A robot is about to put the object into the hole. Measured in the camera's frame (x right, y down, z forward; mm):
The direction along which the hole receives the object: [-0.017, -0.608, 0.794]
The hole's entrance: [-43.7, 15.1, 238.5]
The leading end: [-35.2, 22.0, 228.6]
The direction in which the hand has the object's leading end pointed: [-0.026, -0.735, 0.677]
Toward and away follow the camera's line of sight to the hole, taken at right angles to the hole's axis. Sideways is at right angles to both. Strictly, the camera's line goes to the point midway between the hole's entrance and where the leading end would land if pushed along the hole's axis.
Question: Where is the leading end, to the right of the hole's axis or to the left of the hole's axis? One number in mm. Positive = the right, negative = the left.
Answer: +7.9
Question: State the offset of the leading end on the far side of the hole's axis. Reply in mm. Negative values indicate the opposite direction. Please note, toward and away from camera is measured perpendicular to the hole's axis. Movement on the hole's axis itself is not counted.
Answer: -2.4
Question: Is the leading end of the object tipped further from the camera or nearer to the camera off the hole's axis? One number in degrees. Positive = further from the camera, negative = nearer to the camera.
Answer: -9.5
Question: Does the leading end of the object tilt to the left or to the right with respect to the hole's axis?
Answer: Left
